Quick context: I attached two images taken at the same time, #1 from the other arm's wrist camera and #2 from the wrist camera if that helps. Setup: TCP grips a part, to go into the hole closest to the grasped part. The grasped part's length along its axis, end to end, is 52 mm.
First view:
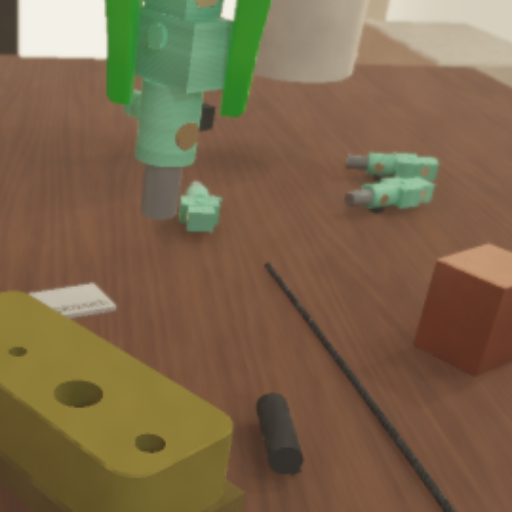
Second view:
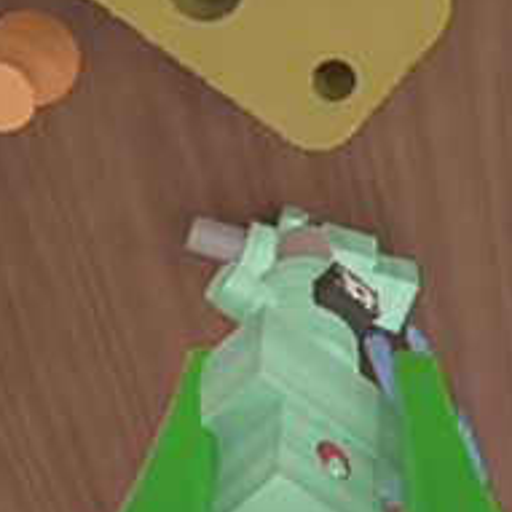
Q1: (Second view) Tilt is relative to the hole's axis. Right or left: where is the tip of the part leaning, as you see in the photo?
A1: left
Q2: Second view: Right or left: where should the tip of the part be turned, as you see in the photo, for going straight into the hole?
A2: right
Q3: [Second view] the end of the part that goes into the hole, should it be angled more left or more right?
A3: right
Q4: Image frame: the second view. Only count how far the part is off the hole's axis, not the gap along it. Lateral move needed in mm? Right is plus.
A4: 2.6 mm
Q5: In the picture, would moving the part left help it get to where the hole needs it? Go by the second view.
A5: No
